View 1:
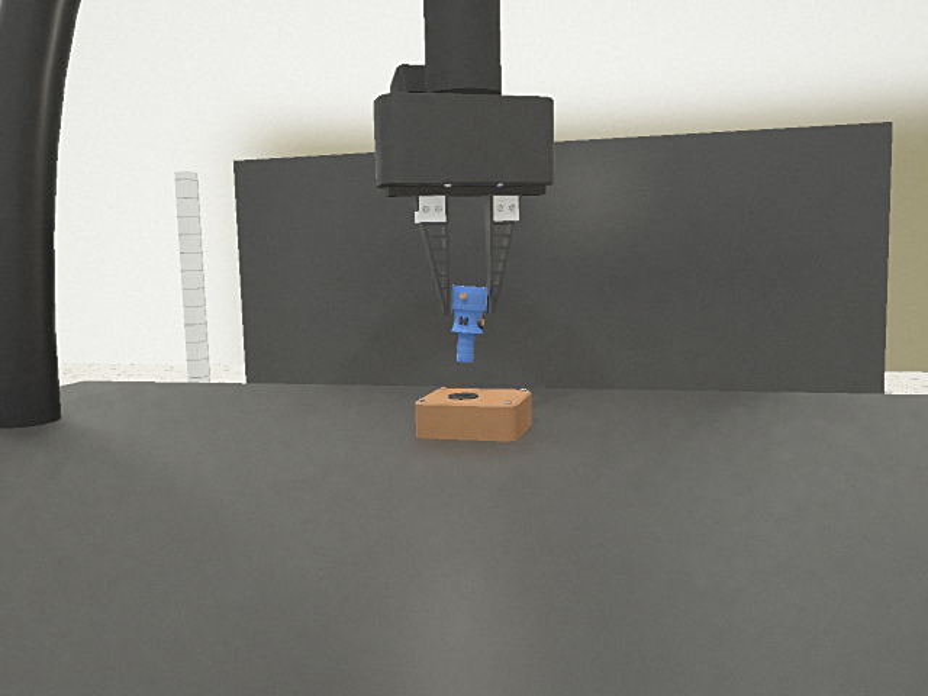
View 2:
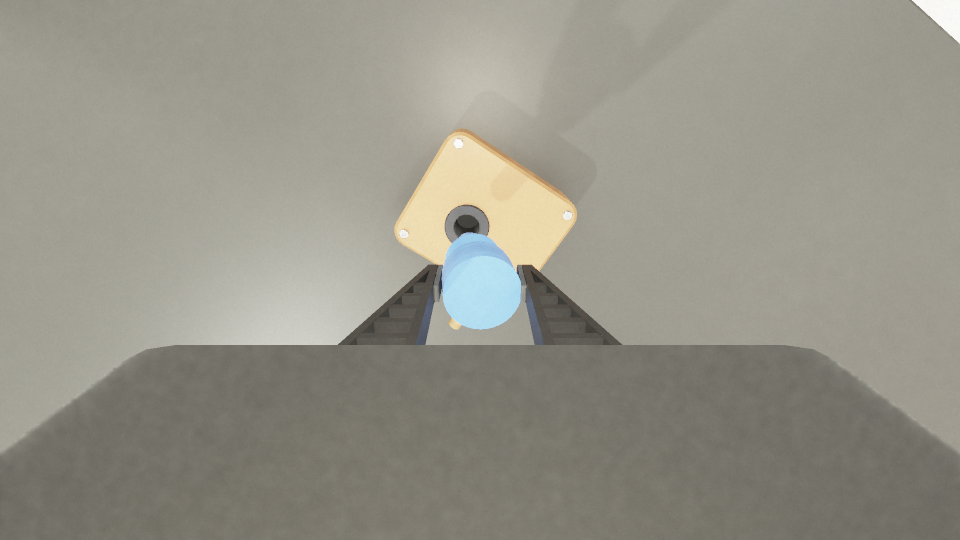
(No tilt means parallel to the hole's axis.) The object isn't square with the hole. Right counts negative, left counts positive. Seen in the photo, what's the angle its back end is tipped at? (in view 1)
-6°
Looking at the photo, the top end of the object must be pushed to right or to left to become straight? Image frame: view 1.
left
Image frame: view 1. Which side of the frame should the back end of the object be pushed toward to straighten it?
Left
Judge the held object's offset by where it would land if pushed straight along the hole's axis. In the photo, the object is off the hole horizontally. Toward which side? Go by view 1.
The right side
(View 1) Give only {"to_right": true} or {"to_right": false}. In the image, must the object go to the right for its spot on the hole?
{"to_right": false}
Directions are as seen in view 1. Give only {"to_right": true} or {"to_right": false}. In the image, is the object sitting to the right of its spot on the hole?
{"to_right": true}
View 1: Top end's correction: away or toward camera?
toward
